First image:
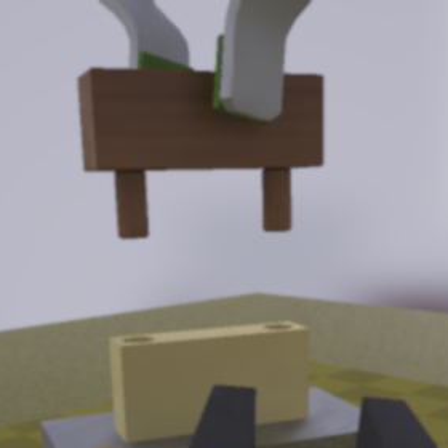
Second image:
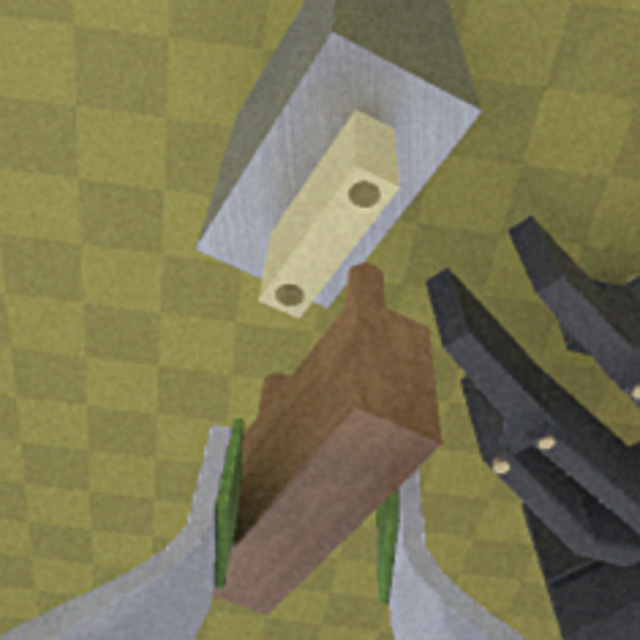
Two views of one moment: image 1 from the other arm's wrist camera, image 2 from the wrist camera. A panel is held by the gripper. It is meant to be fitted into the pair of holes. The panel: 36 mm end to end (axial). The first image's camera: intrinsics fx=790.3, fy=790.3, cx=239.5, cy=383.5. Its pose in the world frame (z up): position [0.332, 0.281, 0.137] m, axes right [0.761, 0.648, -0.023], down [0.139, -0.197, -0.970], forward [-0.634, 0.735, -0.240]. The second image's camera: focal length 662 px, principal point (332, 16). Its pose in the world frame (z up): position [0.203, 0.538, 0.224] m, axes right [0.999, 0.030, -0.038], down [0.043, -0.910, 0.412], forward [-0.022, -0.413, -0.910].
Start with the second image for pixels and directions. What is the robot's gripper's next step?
It's lined up and straight, so slide it straight in.
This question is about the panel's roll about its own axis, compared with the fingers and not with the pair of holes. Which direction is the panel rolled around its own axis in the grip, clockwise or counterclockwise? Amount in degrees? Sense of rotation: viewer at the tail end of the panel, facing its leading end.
Clockwise, 26°
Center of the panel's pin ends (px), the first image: (208, 234)
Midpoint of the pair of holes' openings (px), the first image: (210, 333)
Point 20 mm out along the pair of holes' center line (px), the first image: (208, 251)
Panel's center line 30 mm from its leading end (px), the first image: (203, 102)
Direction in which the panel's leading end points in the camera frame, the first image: [0.03, 0.97, 0.24]
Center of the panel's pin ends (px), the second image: (320, 331)
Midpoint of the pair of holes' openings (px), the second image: (325, 247)
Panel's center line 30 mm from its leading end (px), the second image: (309, 485)
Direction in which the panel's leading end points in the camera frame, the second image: [0.04, -0.41, 0.91]
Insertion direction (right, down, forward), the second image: [0.04, -0.41, 0.91]
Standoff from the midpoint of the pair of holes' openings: 23.9 mm
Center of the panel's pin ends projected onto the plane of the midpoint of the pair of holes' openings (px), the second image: (325, 246)
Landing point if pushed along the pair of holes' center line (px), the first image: (211, 333)
